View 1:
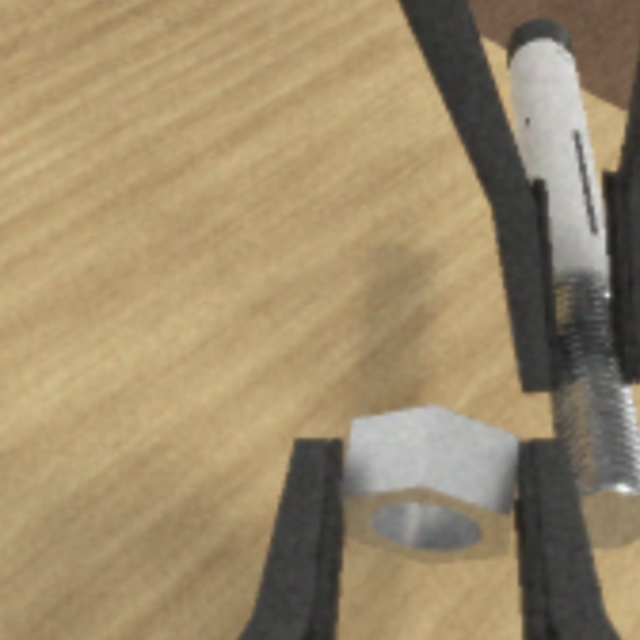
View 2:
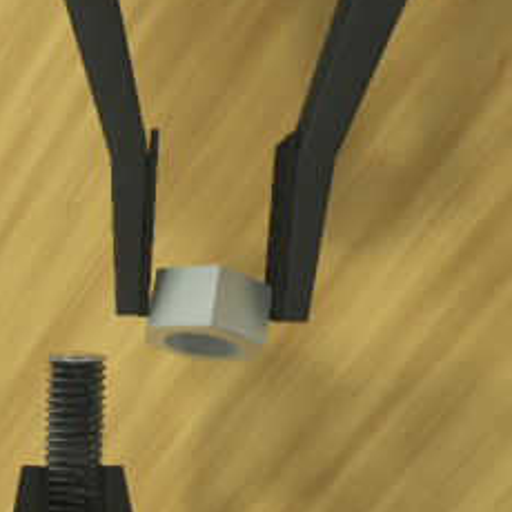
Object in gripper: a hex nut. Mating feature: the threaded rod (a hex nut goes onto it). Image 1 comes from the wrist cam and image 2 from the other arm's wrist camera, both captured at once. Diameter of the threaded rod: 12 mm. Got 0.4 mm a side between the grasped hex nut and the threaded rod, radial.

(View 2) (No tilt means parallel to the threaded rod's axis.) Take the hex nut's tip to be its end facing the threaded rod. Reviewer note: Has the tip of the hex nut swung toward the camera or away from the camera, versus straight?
The tip has swung 21° toward the camera.
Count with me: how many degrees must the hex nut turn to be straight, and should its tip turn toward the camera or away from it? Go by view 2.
21 degrees, away from the camera.
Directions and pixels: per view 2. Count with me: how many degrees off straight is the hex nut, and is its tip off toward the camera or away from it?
21 degrees, toward the camera.
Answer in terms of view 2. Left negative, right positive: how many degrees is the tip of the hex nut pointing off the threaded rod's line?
-7°
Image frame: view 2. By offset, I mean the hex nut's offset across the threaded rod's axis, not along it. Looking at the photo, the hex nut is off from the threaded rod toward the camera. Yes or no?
Yes
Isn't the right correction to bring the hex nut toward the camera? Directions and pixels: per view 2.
No
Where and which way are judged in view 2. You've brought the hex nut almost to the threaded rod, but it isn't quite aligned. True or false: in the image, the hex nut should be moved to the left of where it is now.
True
